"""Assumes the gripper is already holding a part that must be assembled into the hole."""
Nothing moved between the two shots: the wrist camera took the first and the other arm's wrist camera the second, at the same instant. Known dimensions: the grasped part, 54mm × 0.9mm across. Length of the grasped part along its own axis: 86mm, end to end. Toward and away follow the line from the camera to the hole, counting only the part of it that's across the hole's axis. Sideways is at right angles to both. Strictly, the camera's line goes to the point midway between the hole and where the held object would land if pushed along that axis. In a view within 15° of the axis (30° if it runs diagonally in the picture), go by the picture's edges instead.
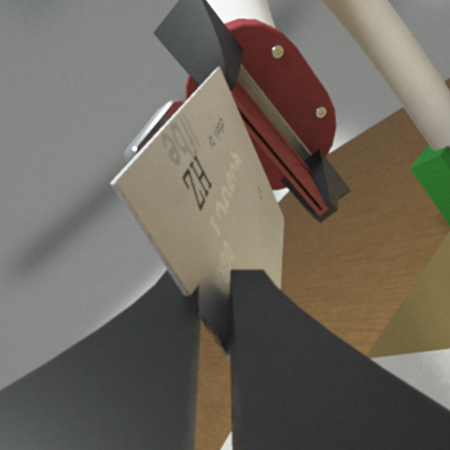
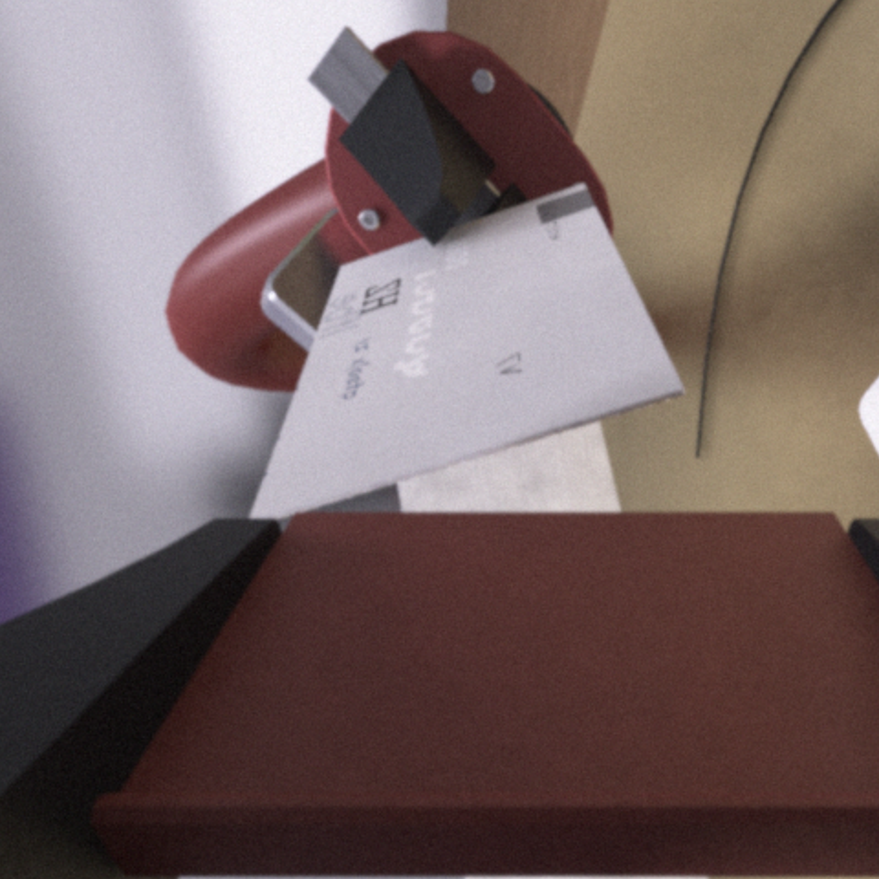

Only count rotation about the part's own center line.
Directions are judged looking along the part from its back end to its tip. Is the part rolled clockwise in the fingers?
no
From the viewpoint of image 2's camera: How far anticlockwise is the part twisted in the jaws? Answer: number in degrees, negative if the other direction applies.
-27.5
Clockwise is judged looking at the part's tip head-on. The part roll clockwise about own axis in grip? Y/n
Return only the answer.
yes
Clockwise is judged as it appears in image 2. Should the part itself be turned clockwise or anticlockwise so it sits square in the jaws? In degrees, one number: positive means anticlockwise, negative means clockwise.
27.5
